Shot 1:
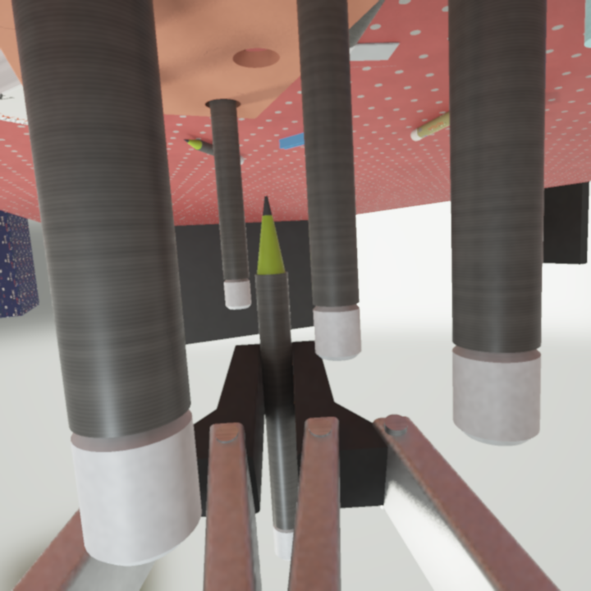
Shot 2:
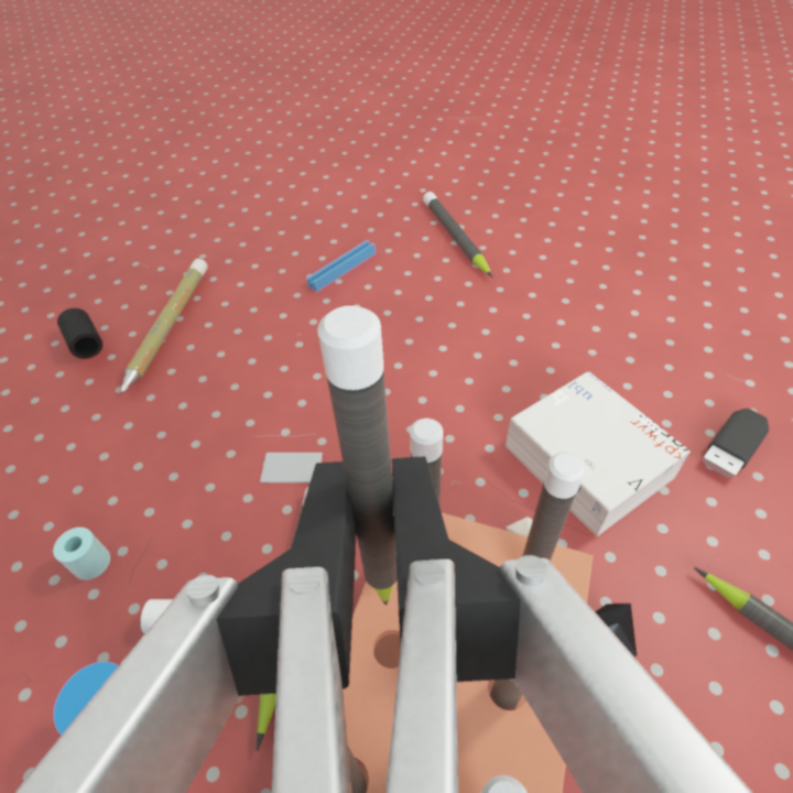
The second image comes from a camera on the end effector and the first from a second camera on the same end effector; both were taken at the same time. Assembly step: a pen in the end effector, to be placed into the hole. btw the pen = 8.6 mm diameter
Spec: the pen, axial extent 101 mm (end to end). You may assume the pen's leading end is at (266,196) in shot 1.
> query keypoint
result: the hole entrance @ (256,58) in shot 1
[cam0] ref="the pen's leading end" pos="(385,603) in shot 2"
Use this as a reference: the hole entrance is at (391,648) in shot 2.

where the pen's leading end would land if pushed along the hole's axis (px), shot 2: (391,643)
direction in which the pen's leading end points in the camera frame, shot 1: [-0.06, -0.99, -0.13]
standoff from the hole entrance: 32.8 mm
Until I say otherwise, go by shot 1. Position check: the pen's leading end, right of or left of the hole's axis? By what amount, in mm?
0.1 mm right
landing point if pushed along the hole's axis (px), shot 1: (257,60)
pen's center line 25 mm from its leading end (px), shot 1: (272,292)
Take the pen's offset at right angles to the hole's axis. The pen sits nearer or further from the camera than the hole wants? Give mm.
Further, 1.4 mm.
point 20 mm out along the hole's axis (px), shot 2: (388,625)
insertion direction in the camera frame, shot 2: [0.04, 0.65, 0.76]
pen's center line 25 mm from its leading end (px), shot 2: (380,563)
